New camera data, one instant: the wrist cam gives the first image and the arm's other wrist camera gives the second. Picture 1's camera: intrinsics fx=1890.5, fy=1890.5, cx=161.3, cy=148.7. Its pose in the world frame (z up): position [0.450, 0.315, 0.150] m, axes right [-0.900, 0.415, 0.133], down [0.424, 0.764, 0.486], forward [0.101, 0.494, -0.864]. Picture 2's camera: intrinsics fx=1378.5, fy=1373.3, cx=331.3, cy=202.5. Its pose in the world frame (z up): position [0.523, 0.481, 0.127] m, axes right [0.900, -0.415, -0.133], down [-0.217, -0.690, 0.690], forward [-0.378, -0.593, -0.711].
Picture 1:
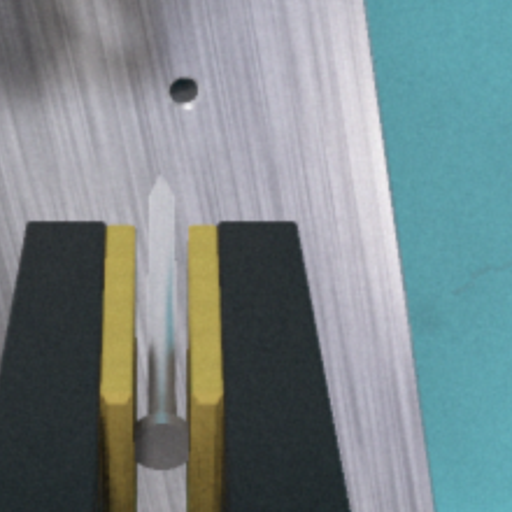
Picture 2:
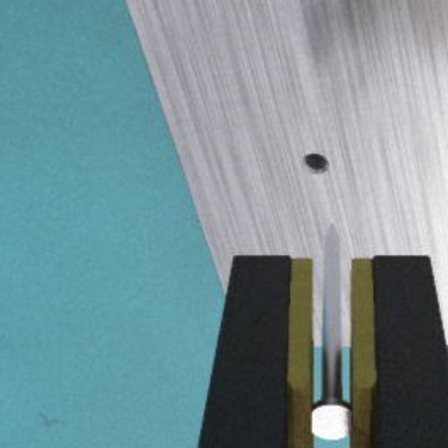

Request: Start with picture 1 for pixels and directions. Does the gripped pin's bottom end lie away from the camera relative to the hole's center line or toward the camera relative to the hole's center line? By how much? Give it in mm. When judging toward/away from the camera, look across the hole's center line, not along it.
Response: 0.5 mm away
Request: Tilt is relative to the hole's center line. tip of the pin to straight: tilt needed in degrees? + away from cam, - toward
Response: +5.4°
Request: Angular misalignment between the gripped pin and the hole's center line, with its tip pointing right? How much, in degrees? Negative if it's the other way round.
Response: 9.2
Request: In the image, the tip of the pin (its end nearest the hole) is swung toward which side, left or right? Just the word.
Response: right
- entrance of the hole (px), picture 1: [184, 92]
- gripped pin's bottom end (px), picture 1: [161, 174]
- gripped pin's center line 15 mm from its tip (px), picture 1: [161, 299]
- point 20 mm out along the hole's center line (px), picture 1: [222, 215]
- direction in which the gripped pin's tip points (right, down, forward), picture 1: [0.00, -0.60, 0.80]
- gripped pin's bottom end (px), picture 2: [331, 224]
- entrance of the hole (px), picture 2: [315, 163]
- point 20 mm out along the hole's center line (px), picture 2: [288, 290]
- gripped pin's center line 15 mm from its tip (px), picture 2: [331, 315]
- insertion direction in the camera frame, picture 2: [0.13, -0.69, 0.71]
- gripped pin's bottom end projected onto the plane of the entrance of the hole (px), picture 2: [344, 157]
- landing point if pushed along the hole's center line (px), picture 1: [144, 110]
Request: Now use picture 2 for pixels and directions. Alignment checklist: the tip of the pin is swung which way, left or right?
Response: left
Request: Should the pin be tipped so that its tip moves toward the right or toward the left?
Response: Its tip should move toward the right.
